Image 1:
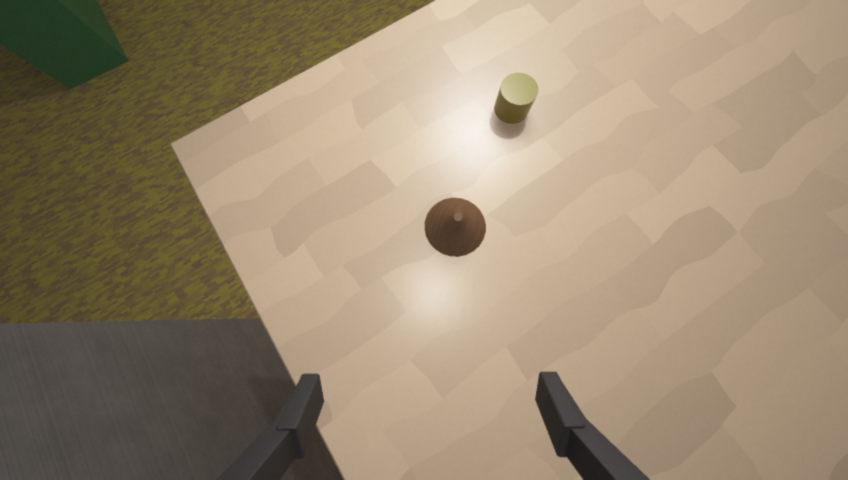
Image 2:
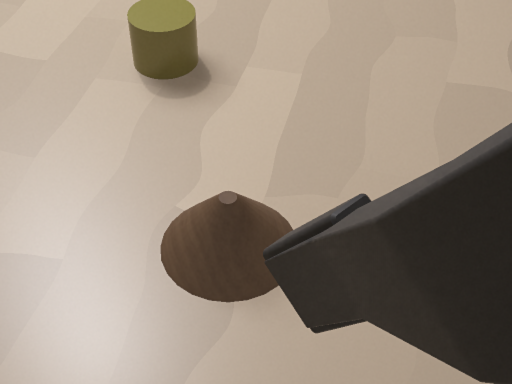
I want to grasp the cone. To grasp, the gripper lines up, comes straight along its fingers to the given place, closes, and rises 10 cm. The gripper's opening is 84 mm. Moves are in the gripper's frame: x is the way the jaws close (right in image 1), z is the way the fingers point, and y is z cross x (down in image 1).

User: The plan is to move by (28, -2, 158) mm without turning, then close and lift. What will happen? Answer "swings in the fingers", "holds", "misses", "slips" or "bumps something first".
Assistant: slips
